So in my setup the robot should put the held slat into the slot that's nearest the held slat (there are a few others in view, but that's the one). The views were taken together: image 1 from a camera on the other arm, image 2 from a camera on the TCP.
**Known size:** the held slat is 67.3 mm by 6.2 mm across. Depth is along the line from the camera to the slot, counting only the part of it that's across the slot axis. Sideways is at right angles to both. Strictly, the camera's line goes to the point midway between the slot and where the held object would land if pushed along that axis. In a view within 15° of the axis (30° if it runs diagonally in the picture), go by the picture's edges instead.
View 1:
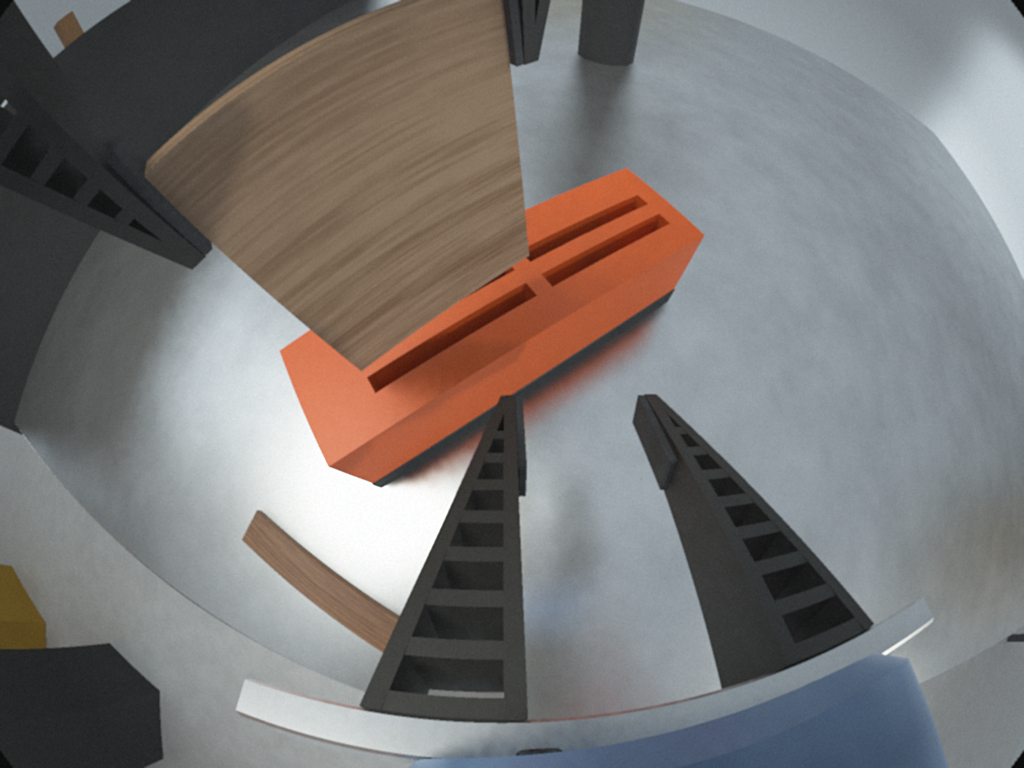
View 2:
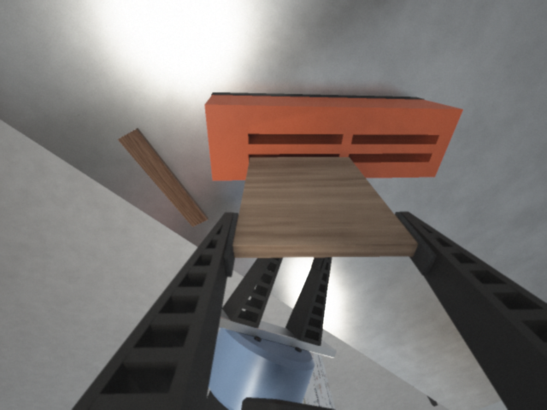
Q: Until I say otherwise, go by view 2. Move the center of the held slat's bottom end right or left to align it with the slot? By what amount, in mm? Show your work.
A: Leading end at (299, 161), slot at (294, 158)
Gap along the axis ≈ 15.1 mm
Pushed straight in, it lands at (295, 153)
Its miss has a component of 2.7 px right
Scale that way ≈ 1.37 px/mm
Offset = 2.7 / 1.37 = 2.0 mm
Answer: Left, 2.0 mm

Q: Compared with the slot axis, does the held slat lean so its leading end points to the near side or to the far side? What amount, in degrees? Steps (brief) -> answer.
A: If it were straight, the held slat would be seen about 25° from end-on
It's seen about 22° from end-on
Its back end leans 25 - 22 = 3° to the near side, so its leading end points to the far side
Answer: Far side, 3 degrees

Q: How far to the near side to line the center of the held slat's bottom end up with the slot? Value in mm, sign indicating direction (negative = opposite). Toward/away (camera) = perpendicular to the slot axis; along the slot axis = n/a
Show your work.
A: View 2: leading end at (299, 161), slot at (294, 158)
View 1: leading end at (441, 304), slot at (453, 334)
Let g be the gap along the axis, d the offset away from view 2's camera, and s the offset to the right in view 2
s ≈ 1.9 mm
In view 2 it looks 3.2 mm out along the axis: 0.4 g + 0.92 d - 0.01 s = 3.2
In view 1 it looks 10.5 mm out along the axis: 0.5 g - 0.6 d + 0.63 s = 10.5
Solving: g = 15.0 mm, d = -3.0 mm
Answer: -3.0

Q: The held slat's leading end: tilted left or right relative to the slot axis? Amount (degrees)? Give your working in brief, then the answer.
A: Leading end at (299, 161)
50 mm back along its center line: (309, 197)
If it were straight, that would be at (318, 197)
The difference has a component of 8.0 px left
At about 1.99 px/mm, that's 8.0 / 1.99 = 4.0 mm
Its back end leans asin(4.0 / 50) = 5° that way, so its leading end points right
Answer: Right, 5 degrees

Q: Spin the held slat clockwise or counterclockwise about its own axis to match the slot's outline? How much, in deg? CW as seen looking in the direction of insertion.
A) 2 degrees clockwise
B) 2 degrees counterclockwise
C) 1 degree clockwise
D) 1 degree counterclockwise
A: A

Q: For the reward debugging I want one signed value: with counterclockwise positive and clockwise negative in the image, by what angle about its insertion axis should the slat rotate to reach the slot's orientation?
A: -2°
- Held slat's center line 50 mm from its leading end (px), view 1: (388, 197)
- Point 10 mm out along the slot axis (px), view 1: (448, 320)
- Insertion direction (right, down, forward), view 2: [-0.11, -0.52, 0.85]
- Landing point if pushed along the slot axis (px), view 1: (448, 327)
